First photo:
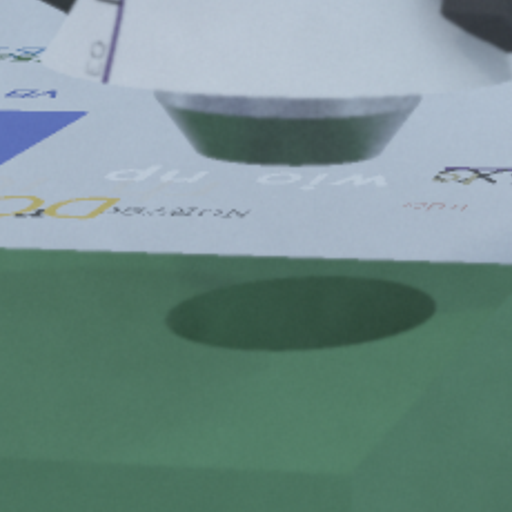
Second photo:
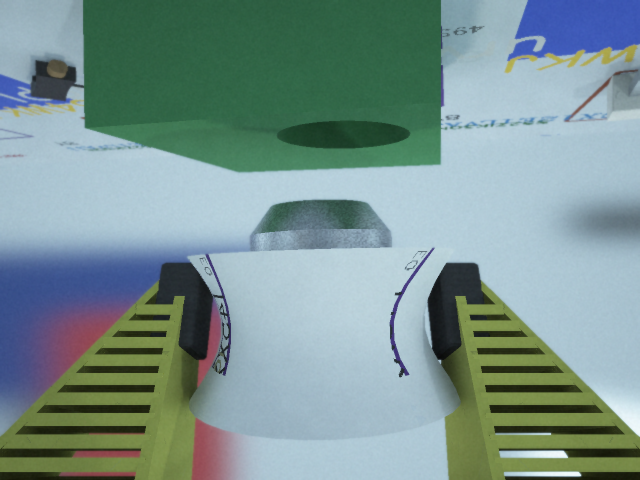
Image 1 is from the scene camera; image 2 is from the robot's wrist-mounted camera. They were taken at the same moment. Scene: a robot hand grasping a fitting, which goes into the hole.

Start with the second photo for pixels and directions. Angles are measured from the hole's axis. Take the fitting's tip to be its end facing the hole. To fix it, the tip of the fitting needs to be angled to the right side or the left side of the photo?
It needs to be angled to the right side.
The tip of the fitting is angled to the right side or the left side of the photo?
It is angled to the left side.
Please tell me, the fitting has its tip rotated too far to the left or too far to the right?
Too far to the left.
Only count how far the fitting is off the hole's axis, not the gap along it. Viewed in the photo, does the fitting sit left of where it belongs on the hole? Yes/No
Yes
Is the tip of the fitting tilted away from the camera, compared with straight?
Yes
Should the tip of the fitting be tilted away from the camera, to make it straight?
No
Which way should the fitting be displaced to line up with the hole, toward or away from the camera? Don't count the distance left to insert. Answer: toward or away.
away
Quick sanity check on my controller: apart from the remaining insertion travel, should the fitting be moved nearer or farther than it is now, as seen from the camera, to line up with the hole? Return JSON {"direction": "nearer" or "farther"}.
{"direction": "farther"}
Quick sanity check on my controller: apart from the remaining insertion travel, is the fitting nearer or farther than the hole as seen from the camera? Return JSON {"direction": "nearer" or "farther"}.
{"direction": "nearer"}
